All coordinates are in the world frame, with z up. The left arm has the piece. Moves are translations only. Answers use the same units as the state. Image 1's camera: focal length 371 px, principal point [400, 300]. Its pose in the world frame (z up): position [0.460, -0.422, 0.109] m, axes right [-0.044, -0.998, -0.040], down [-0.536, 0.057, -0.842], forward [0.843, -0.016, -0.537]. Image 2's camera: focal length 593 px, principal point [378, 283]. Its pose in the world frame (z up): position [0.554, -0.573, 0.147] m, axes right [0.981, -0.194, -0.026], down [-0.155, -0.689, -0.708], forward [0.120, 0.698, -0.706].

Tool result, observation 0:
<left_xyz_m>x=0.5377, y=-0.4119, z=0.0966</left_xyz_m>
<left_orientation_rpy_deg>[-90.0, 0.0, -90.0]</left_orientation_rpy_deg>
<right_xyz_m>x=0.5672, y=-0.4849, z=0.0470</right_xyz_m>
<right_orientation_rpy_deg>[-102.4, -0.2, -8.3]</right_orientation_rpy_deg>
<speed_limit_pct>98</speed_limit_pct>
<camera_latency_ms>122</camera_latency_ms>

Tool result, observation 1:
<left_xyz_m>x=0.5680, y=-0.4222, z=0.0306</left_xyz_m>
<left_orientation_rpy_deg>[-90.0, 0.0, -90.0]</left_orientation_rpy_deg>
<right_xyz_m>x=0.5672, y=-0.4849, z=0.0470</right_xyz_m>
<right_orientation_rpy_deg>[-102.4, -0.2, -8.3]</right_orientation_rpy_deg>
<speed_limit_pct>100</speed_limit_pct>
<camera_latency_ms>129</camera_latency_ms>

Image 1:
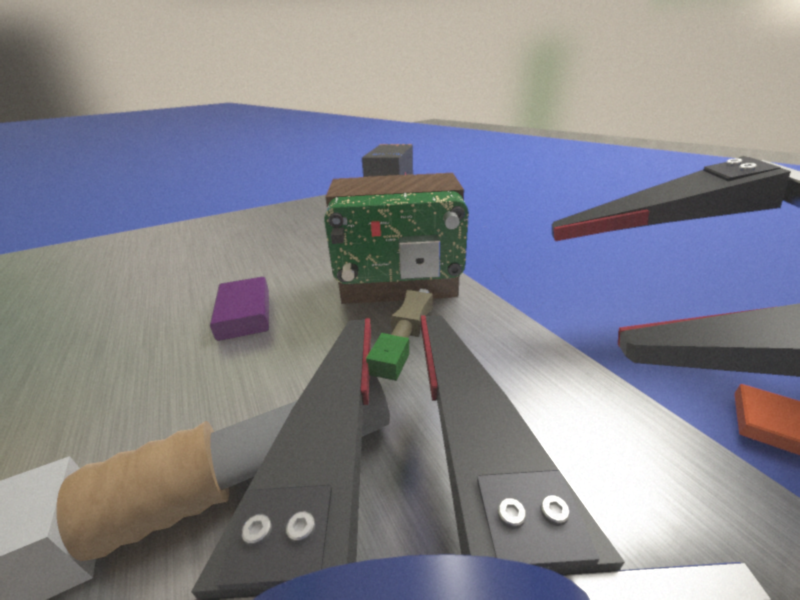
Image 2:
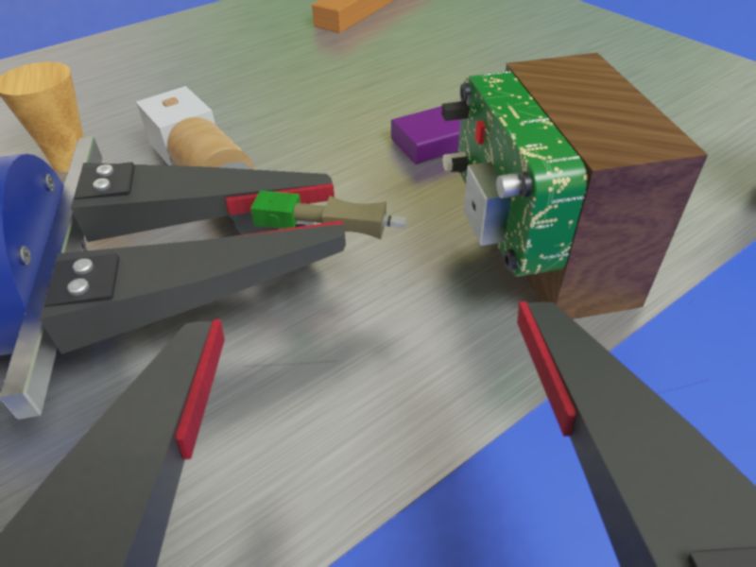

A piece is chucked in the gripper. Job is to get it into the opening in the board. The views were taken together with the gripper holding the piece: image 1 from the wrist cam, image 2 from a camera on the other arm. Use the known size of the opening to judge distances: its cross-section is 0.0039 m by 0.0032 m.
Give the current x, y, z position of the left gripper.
x=0.5680, y=-0.4222, z=0.0306

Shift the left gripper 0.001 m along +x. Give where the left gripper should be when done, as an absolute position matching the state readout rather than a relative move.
x=0.5690, y=-0.4222, z=0.0306

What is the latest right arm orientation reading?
[-102.4, -0.2, -8.3]
